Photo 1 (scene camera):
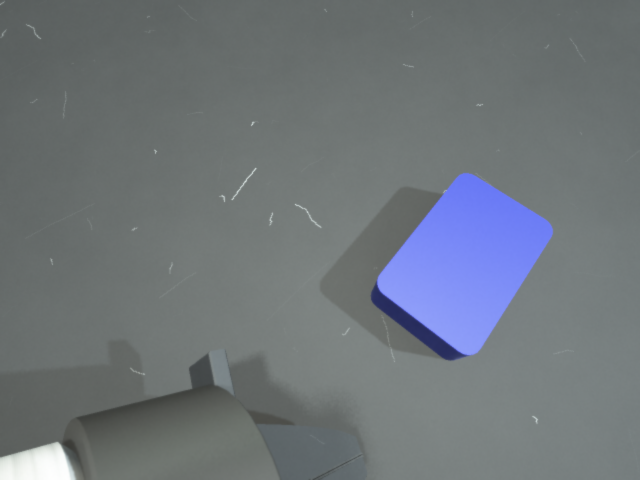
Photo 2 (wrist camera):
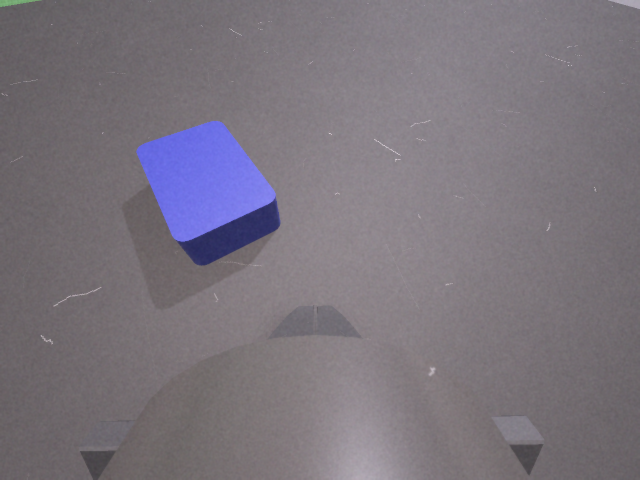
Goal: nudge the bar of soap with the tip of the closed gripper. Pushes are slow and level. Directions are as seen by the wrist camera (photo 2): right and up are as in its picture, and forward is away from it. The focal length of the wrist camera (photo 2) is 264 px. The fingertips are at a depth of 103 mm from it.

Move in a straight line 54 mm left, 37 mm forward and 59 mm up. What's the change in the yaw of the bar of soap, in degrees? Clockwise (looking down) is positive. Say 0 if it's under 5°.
0

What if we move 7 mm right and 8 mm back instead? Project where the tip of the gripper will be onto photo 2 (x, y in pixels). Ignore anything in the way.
[334, 331]

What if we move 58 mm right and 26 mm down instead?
[464, 390]
